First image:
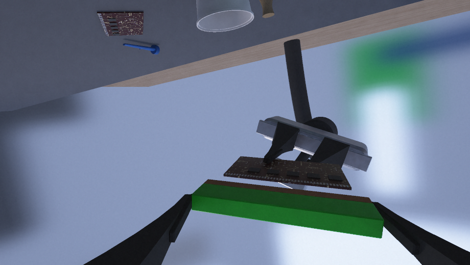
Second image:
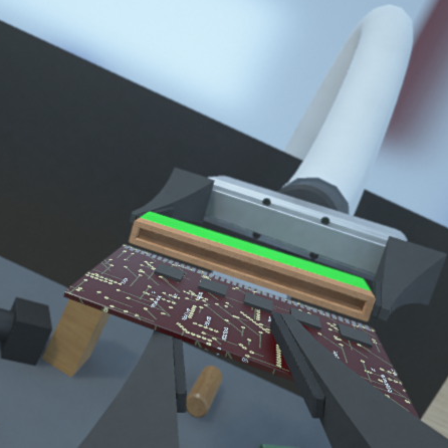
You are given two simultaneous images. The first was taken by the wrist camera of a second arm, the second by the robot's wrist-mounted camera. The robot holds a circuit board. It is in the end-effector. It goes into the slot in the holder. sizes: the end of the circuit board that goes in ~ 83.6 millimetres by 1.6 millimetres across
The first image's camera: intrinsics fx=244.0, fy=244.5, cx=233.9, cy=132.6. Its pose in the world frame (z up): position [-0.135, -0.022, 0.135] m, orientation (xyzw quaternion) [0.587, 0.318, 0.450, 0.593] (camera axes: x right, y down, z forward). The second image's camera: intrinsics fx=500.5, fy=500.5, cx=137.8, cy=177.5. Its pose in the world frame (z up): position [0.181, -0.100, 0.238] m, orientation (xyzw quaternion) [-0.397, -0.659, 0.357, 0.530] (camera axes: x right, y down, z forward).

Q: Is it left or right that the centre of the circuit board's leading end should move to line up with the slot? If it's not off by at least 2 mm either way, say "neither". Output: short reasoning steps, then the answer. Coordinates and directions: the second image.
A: Leading end at [240, 285], slot at [245, 268]
Gap along the axis ≈ 22.2 mm
Pushed straight in, it lands at [244, 268]
Its miss has a component of 1.2 px left
Scale that way ≈ 2.75 px/mm
Offset = 1.2 / 2.75 = 0.4 mm
Final answer: neither
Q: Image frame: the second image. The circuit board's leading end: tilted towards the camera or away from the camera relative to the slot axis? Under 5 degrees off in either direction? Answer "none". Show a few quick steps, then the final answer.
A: If it were straight, the circuit board would be seen about 17° from end-on
It's seen about 17° from end-on
Its back end leans 17 - 17 = 0°
Final answer: none
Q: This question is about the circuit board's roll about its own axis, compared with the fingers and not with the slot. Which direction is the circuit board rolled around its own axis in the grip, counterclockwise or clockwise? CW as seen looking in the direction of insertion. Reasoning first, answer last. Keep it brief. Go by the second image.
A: Across its leading end, its midline runs from [128, 248] to [365, 327]
Square in the fingers, that would run from [125, 275] to [371, 298]
So it's rolled about 14° clockwise
Final answer: Clockwise
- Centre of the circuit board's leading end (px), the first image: [283, 181]
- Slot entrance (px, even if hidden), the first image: [281, 195]
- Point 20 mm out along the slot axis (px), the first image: [283, 183]
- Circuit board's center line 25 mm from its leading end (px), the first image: [285, 170]
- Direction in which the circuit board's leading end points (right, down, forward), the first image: [-0.26, 0.15, -0.95]
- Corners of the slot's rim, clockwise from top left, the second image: [139, 228], [365, 302], [362, 312], [136, 238]
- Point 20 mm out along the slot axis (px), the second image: [242, 284]
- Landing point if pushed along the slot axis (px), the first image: [280, 195]
